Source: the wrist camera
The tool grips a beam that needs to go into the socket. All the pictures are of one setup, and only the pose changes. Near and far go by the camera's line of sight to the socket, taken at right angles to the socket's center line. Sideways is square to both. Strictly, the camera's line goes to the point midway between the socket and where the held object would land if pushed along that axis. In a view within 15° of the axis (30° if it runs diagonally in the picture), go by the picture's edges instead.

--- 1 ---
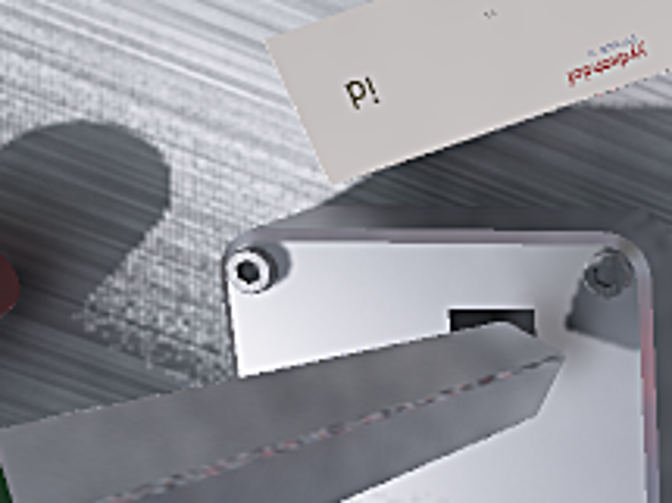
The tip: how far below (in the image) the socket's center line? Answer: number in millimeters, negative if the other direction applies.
0.5

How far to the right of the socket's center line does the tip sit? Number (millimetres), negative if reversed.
5.6

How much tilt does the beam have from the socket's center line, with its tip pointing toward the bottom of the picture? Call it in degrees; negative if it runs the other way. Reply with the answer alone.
8.7

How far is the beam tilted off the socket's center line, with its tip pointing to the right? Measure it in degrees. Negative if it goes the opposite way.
4.4

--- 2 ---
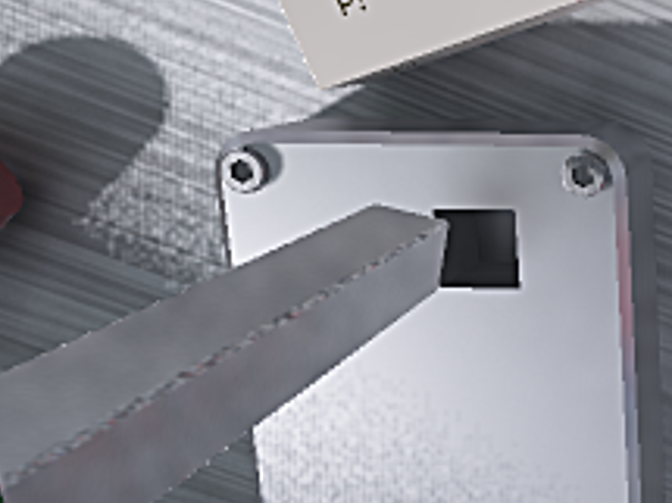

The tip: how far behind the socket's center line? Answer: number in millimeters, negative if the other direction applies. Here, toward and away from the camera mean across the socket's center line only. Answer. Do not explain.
1.2

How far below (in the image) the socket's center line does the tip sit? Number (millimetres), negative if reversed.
-4.8

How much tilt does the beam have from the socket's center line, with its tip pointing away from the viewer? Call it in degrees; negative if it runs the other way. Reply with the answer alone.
2.2

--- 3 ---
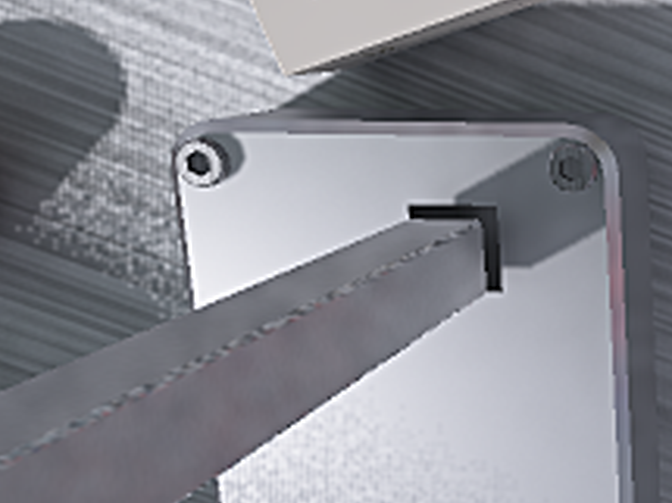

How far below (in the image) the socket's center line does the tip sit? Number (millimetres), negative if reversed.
0.4

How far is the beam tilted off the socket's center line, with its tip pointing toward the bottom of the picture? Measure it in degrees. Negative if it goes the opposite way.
0.2

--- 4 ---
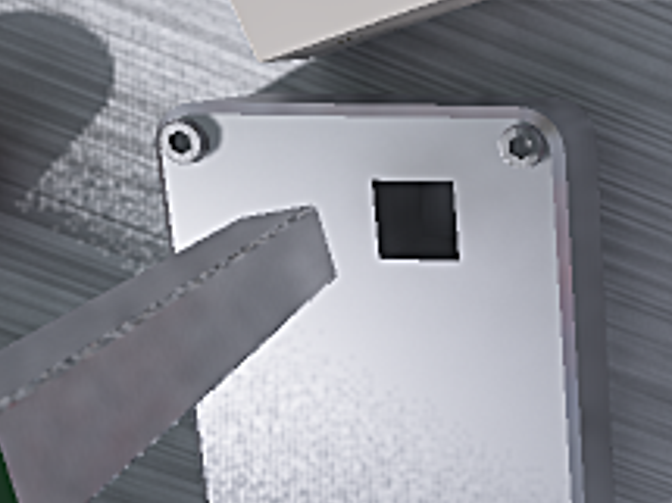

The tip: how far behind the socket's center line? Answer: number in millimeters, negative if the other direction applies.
7.9

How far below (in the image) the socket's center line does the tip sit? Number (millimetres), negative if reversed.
-3.3

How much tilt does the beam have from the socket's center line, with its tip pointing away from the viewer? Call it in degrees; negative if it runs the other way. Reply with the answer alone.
9.1

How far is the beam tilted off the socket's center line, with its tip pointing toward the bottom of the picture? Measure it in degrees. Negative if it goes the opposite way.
-4.1

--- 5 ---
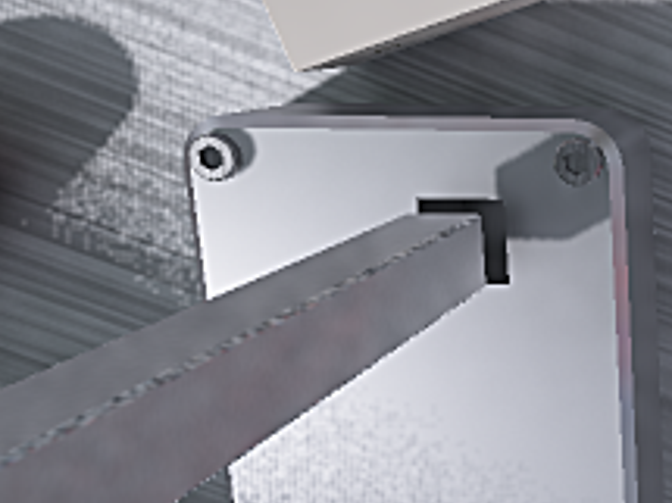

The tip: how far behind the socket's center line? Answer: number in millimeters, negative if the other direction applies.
0.0

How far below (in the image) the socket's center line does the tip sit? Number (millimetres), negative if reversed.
0.0

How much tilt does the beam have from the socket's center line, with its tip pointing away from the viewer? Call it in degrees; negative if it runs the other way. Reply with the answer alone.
0.0

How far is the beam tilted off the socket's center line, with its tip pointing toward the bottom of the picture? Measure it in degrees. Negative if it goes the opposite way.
0.0

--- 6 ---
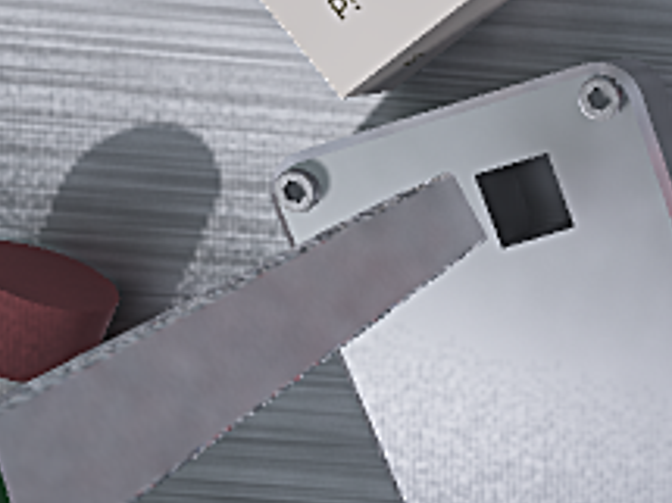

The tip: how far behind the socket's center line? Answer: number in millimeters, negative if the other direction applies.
3.0

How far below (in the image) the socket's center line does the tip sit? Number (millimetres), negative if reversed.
-2.7

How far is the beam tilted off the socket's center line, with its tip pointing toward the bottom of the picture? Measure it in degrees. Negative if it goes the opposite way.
-2.8
